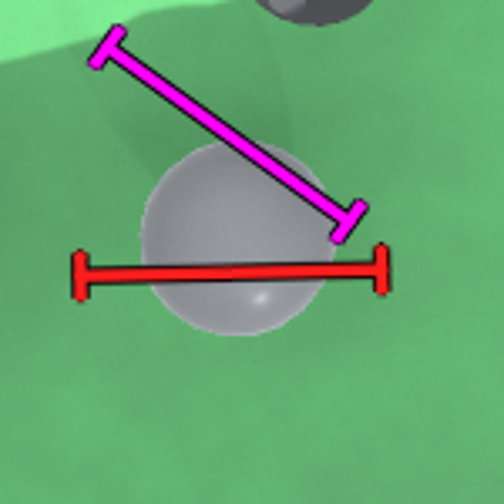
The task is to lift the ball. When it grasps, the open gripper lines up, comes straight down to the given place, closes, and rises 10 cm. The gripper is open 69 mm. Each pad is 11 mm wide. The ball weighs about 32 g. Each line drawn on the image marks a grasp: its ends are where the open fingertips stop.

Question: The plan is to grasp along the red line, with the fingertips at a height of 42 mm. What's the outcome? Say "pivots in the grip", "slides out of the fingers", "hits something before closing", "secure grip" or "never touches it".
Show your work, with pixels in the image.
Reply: Open fingertips: (80, 276) and (381, 269)
Way in: clear.
The fingers overlap it by 5 mm from their tips.
They meet a corner or a slope.
That's too steep for friction to hold.
Answer: slides out of the fingers
